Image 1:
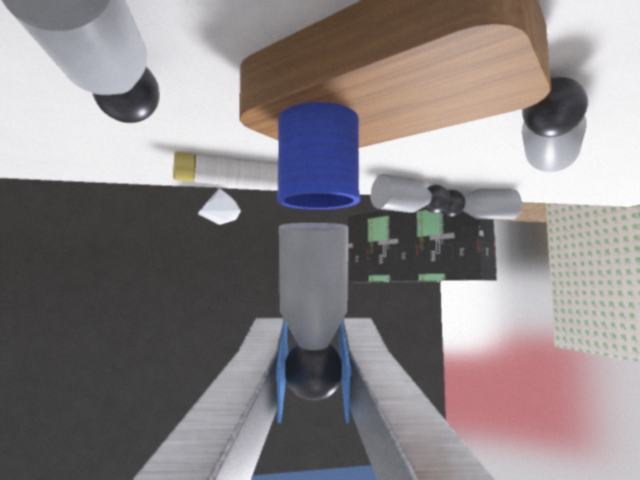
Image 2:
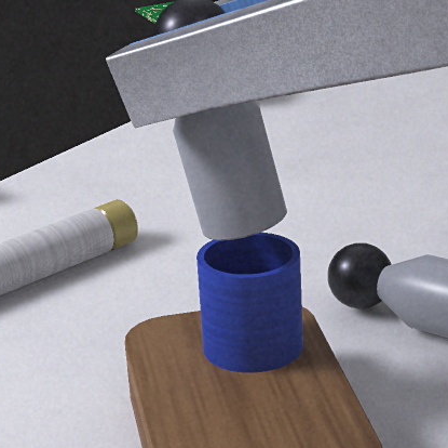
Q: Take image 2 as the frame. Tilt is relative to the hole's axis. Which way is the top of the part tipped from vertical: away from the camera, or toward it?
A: away
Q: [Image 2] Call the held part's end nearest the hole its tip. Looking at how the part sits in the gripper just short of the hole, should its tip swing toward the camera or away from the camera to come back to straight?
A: Its tip should swing 6° away from the camera.
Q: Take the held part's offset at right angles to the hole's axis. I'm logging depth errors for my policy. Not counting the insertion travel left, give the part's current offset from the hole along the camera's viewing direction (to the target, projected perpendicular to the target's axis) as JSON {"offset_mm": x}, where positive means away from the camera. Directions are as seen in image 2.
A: {"offset_mm": 1.8}
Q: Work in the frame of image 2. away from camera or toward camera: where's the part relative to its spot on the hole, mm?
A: away from camera, 1.8 mm
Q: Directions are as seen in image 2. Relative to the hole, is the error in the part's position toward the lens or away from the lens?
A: Away from the lens
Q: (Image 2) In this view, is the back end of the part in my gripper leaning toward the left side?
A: Yes
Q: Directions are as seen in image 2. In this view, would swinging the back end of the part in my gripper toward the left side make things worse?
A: Yes
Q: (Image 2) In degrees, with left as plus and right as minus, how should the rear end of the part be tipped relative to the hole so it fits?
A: -12°
